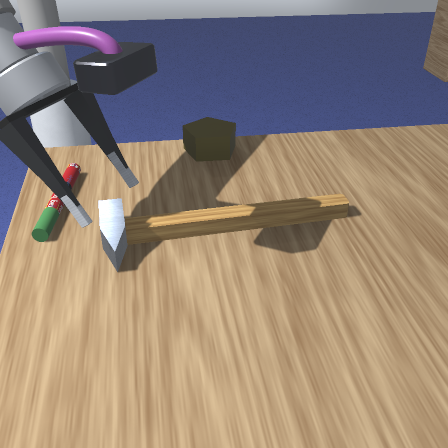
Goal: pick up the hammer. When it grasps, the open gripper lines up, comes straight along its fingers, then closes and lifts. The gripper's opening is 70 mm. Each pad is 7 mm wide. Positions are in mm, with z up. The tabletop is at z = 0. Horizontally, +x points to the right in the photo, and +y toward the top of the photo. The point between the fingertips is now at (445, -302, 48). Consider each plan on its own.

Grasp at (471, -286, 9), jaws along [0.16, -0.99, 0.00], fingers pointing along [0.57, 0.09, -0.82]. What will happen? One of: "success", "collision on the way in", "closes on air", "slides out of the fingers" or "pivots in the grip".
success

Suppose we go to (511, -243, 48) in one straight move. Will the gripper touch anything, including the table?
No.

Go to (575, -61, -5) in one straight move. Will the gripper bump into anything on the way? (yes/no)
yes

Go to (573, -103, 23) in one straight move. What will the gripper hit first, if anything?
The pentagonal block

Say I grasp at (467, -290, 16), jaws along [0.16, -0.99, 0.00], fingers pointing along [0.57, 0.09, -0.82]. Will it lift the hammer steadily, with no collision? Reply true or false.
true

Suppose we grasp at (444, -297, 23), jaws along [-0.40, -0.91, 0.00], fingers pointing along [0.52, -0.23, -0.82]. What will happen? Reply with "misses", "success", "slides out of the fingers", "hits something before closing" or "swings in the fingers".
slides out of the fingers

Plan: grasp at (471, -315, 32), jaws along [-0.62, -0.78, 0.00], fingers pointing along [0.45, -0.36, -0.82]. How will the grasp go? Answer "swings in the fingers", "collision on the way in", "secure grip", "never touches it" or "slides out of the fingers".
never touches it

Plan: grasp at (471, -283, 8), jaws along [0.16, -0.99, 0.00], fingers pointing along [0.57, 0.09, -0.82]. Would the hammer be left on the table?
No
